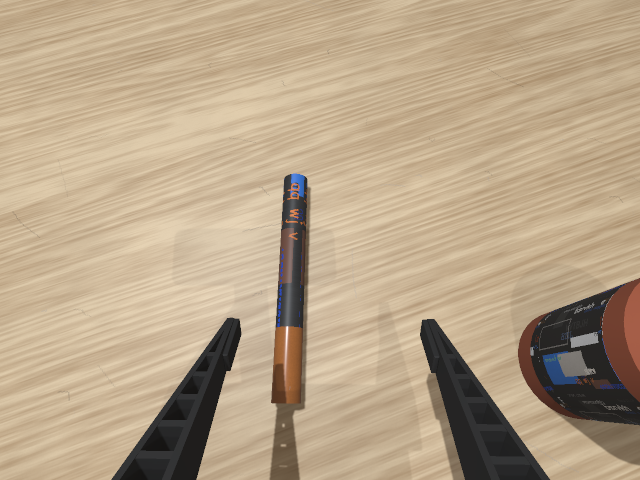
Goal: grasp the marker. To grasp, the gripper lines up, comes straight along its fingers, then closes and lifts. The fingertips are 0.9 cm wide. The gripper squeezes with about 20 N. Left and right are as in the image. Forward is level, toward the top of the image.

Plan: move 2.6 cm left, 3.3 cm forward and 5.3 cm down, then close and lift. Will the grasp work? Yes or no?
No

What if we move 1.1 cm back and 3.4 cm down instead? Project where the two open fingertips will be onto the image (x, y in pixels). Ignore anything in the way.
(253, 360) and (407, 362)

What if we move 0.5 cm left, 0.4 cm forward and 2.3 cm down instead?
(241, 325) and (398, 326)
